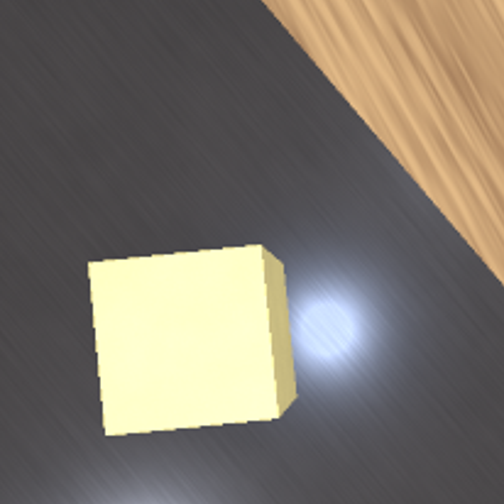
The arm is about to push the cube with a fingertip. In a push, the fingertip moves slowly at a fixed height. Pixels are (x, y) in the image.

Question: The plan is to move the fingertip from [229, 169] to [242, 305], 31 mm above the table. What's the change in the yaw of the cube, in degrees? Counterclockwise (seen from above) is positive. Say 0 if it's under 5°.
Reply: -19
